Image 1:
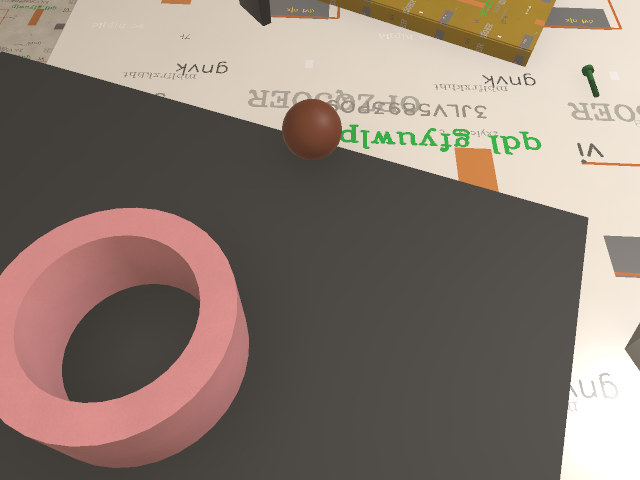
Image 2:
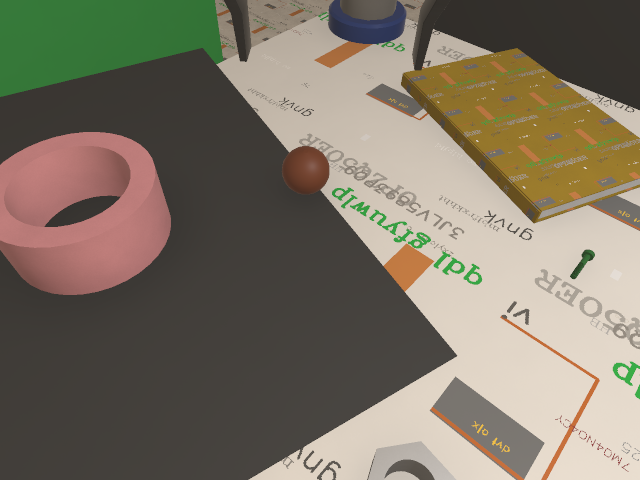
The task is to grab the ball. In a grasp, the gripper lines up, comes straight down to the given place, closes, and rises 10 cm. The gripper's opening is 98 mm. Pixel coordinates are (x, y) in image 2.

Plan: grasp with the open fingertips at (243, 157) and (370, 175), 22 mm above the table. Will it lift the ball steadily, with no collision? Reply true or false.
true
